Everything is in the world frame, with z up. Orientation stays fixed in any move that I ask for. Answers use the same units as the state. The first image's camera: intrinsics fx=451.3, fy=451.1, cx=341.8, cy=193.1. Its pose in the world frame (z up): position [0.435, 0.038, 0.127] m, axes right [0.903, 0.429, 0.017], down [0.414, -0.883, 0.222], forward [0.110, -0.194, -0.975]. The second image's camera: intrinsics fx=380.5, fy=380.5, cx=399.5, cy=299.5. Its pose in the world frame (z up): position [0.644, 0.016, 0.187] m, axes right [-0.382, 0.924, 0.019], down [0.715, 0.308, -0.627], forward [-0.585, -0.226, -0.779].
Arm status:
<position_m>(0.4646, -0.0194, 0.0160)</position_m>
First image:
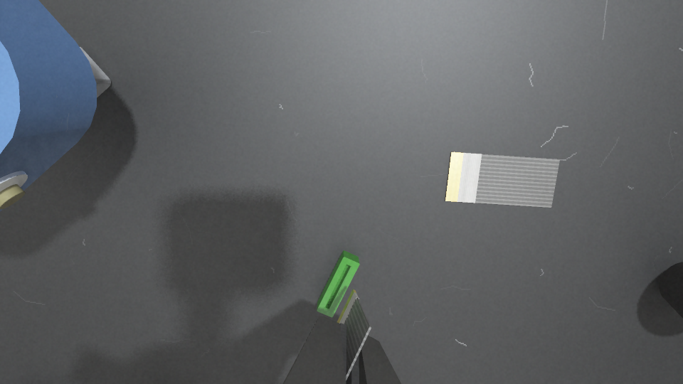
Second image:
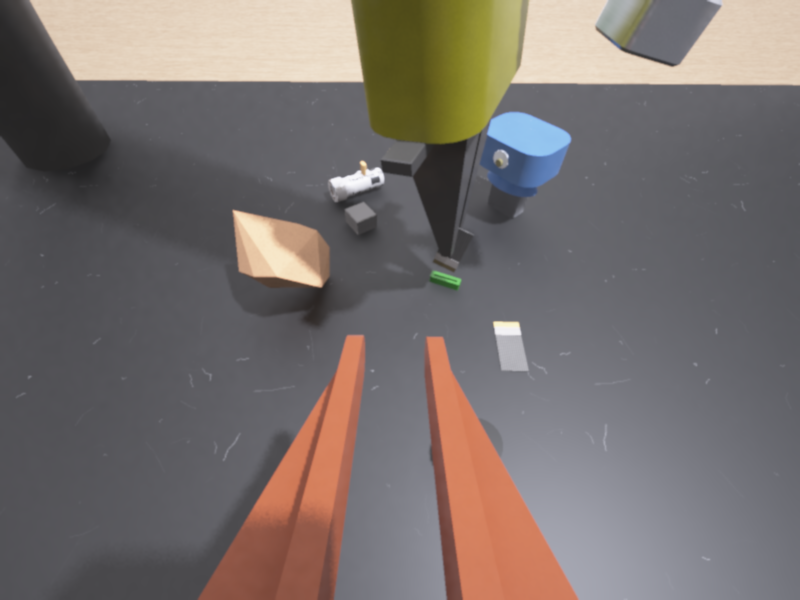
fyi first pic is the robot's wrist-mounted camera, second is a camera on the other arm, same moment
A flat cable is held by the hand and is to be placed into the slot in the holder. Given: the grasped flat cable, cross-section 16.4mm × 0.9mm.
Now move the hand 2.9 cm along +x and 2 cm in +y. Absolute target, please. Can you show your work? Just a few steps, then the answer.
Now at (0.4646, -0.0194, 0.0160)
Move by (0.0290, 0.0200, 0.0000)
x: 0.4646 + 0.0290 = 0.4936
y: -0.0194 + 0.0200 = 0.0006
z: 0.0160 + 0.0000 = 0.0160
Final answer: (0.4936, 0.0006, 0.0160)
